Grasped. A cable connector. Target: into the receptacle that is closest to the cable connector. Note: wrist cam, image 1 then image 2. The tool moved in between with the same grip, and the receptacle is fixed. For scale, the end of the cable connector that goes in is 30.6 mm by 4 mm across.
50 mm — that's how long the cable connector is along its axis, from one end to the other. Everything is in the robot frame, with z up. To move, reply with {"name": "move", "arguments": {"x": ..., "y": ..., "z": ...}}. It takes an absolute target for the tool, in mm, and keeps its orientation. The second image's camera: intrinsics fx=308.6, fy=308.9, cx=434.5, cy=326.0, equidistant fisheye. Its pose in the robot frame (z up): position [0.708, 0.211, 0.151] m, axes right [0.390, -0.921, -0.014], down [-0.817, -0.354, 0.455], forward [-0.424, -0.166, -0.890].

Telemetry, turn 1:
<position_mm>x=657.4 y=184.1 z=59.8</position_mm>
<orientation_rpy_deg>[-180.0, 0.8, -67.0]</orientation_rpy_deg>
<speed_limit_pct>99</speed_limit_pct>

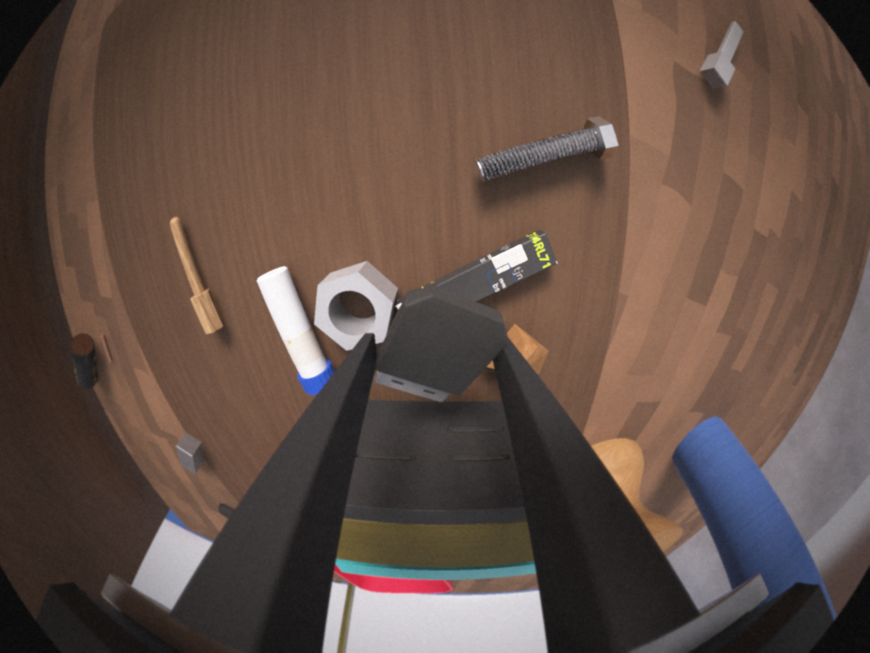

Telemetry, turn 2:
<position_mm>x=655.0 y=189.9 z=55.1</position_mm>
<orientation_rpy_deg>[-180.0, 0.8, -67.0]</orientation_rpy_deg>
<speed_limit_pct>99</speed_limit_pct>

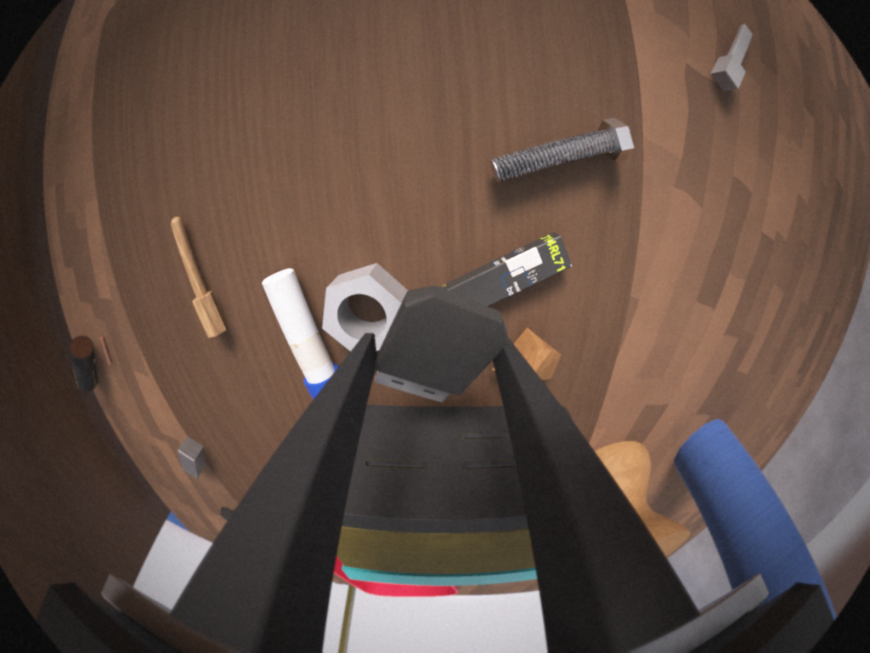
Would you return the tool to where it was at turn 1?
{"name": "move", "arguments": {"x": 657.4, "y": 184.1, "z": 59.8}}
